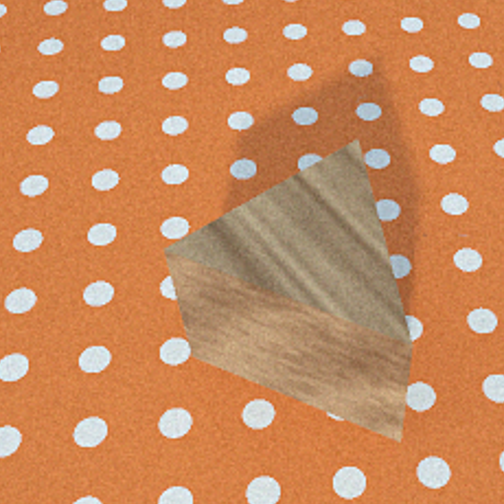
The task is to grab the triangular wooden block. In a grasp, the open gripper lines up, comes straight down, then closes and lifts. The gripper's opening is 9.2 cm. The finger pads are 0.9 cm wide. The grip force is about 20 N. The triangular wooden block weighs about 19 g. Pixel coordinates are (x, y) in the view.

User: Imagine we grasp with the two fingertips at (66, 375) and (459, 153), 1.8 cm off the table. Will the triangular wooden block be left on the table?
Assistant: No
